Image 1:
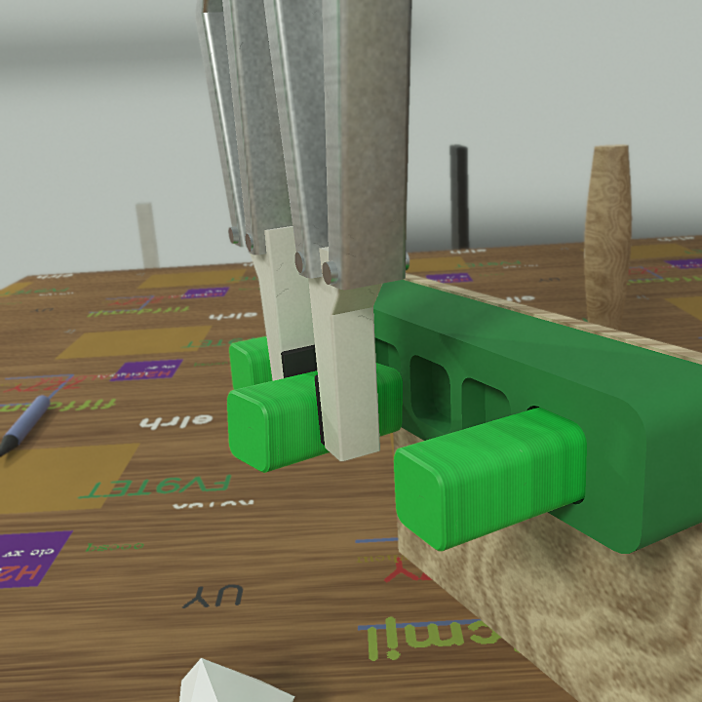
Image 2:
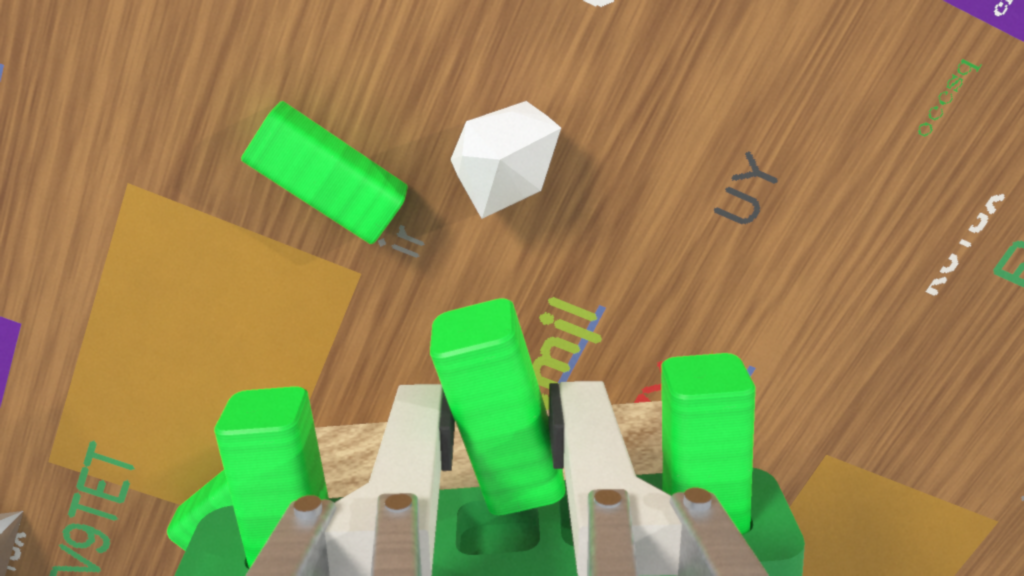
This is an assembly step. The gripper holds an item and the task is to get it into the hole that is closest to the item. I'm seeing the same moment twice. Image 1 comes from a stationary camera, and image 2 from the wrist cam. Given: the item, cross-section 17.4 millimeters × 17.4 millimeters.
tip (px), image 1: (381, 394)
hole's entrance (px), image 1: (429, 393)
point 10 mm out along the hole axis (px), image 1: (398, 401)
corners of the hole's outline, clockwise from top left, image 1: (409, 351), (449, 369), (451, 437), (411, 415)
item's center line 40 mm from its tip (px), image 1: (256, 428)
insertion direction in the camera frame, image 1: [0.87, -0.19, 0.45]
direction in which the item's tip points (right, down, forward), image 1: [0.77, -0.17, 0.62]
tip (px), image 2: (526, 484)
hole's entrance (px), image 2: (497, 525)
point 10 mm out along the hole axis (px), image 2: (493, 489)
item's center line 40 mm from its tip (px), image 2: (475, 337)
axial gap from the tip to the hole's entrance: 10.6 mm
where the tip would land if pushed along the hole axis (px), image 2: (529, 522)
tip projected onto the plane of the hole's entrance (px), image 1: (414, 386)
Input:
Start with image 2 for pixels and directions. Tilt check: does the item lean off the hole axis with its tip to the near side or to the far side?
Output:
far side
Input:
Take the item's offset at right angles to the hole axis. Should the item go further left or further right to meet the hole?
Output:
left
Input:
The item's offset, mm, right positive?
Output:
7.2 mm
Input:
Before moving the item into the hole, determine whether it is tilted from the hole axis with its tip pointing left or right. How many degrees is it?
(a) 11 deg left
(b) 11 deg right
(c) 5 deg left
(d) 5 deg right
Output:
b
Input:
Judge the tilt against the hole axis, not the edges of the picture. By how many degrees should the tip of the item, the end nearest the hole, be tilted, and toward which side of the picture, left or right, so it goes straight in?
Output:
11° to the left
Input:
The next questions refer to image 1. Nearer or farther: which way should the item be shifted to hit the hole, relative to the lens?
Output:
Nearer
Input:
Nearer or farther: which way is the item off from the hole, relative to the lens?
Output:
Farther
